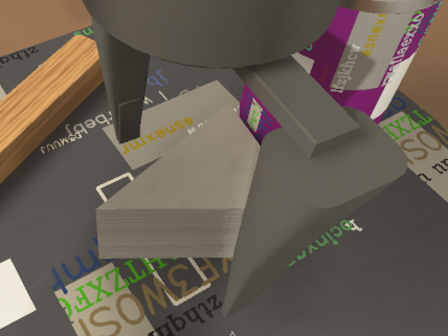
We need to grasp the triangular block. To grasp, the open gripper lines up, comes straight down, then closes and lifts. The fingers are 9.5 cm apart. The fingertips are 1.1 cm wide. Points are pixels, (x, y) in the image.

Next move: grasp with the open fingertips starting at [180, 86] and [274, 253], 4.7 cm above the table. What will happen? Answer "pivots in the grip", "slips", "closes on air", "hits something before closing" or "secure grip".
closes on air
